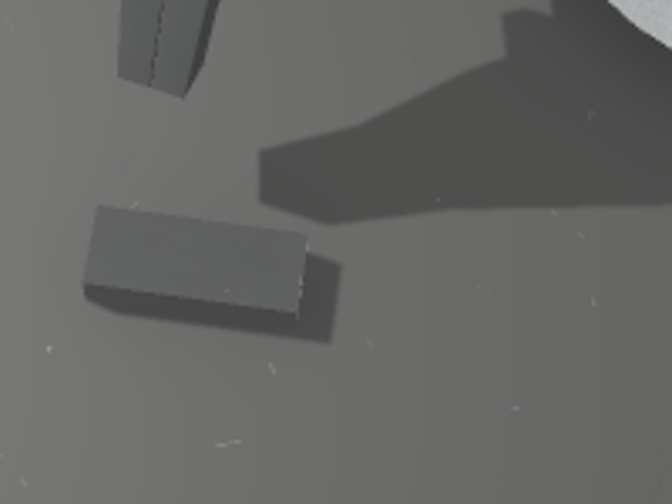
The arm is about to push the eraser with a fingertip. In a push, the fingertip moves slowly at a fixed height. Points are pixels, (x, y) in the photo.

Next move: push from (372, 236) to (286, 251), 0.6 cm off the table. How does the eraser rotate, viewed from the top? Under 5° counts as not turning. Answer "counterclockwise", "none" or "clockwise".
none
